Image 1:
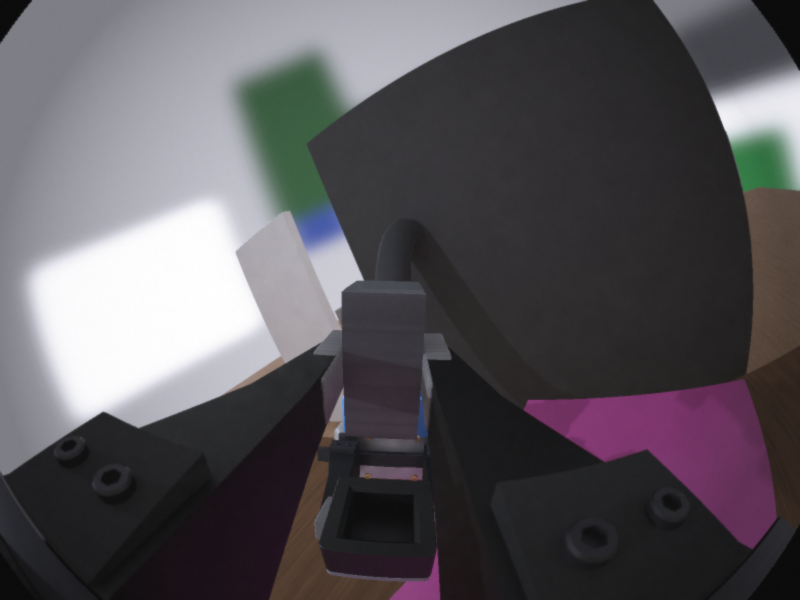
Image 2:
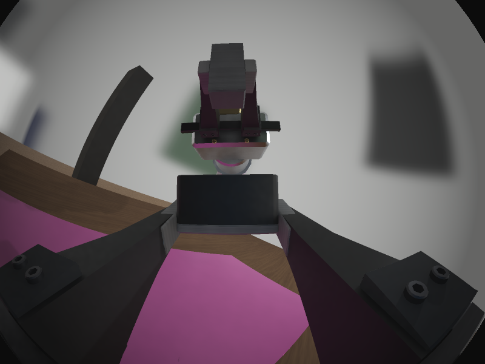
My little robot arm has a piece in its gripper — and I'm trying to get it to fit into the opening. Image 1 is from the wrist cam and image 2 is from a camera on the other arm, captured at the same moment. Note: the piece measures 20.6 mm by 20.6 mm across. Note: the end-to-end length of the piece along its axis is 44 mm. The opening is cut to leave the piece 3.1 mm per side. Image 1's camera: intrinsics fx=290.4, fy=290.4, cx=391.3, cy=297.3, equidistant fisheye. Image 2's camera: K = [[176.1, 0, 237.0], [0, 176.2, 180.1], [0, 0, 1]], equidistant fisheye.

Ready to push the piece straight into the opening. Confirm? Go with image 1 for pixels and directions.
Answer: Yes. It's lined up and straight, so guide it straight in.
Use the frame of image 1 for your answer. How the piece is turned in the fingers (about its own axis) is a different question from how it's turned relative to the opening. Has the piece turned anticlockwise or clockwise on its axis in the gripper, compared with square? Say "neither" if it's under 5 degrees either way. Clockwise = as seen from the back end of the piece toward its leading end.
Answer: neither
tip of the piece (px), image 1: [383, 421]
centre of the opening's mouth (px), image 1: [380, 512]
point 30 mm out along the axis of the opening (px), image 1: [380, 461]
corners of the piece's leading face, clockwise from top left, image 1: [358, 405], [412, 407], [413, 439], [349, 436]
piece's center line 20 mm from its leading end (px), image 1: [384, 364]
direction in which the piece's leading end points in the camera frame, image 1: [-0.02, 0.99, 0.16]
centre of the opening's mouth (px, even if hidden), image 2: [228, 180]
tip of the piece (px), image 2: [227, 100]
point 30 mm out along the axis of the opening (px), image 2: [229, 126]
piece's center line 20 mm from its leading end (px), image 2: [227, 76]
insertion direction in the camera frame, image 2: [0.00, 0.99, -0.12]
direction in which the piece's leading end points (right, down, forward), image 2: [0.02, 0.99, -0.13]
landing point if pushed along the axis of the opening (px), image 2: [226, 180]
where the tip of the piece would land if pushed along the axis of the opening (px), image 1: [384, 512]
